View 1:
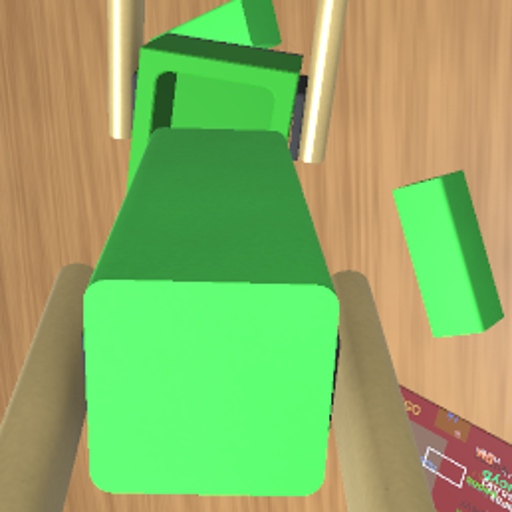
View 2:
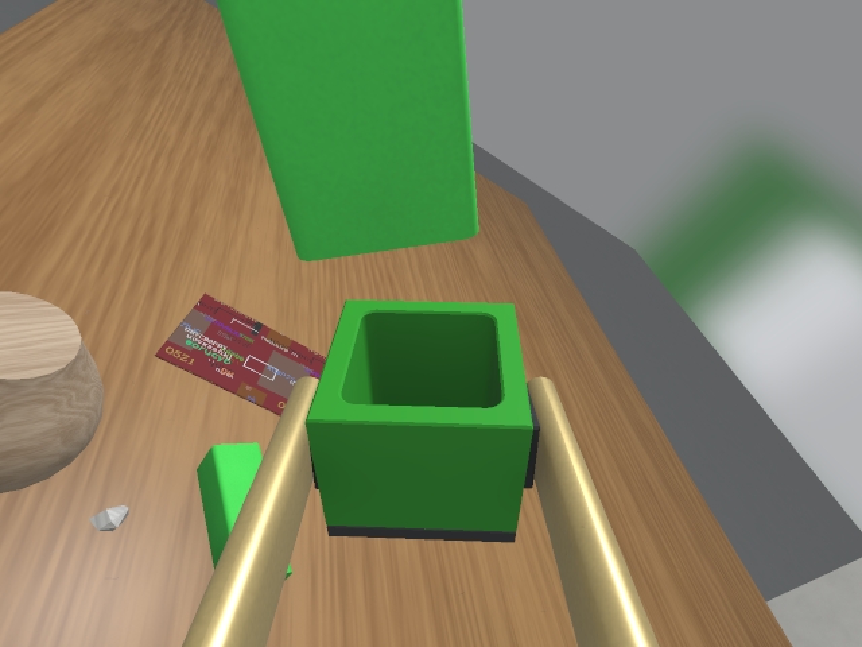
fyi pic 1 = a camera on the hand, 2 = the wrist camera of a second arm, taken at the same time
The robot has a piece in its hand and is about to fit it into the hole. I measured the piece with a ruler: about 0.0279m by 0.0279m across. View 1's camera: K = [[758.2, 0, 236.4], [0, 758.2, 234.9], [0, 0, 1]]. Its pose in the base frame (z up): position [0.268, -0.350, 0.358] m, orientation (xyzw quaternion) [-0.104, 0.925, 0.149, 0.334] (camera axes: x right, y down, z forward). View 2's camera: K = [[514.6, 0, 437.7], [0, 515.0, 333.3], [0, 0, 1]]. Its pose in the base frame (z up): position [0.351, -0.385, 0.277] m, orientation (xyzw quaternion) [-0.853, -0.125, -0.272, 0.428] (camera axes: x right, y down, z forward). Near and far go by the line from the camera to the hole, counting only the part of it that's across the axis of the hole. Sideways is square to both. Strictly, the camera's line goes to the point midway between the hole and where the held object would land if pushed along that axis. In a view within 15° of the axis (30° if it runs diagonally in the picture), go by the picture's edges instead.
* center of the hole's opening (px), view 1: [208, 138]
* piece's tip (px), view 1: [217, 194]
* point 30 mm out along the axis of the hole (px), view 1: [187, 172]
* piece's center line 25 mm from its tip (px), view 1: [215, 236]
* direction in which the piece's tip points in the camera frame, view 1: [-0.01, -0.35, 0.94]
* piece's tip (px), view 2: [388, 212]
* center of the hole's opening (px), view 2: [424, 352]
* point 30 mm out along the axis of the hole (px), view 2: [423, 203]
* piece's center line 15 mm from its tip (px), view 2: [370, 119]
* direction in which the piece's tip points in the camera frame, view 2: [0.12, 0.79, 0.60]
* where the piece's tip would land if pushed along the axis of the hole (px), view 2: [394, 337]
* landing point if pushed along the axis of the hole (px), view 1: [231, 162]

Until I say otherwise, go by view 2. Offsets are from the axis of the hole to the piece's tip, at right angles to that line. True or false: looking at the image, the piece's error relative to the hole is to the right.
False

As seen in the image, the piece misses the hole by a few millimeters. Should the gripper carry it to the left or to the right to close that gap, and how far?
To the right, 5.8 mm

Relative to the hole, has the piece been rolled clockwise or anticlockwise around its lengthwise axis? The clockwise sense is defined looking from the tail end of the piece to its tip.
anticlockwise

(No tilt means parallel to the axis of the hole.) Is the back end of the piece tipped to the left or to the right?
left

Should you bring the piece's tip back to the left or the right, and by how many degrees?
The left, 7°

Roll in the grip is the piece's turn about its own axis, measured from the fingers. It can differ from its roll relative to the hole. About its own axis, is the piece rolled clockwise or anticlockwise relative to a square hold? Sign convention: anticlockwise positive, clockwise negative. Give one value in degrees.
0

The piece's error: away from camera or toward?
Away from the camera.

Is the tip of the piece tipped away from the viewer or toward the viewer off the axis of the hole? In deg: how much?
away, 1 degree

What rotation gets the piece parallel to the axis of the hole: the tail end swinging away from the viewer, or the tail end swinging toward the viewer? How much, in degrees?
away, 1 degree
